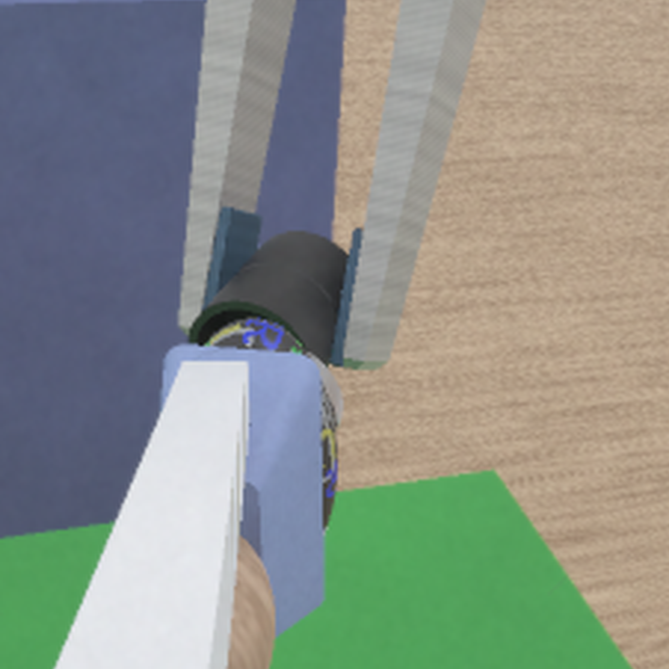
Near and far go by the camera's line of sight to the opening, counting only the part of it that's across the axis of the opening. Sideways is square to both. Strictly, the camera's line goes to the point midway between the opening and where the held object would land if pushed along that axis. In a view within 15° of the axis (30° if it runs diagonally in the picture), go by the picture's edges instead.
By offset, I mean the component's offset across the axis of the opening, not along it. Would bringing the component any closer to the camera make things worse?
Yes

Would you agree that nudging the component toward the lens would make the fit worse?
Yes

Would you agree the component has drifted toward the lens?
Yes

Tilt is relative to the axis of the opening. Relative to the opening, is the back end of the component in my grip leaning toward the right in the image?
Yes

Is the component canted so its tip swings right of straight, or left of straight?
Left

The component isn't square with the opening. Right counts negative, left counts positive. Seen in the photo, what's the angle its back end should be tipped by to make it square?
7°

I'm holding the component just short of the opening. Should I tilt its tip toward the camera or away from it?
Toward the camera.

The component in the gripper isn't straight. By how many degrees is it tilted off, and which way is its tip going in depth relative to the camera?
9°, tip away from the camera

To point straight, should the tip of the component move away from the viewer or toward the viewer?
toward

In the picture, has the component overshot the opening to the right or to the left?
It has overshot to the right.

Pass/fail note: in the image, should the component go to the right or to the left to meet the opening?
To the left
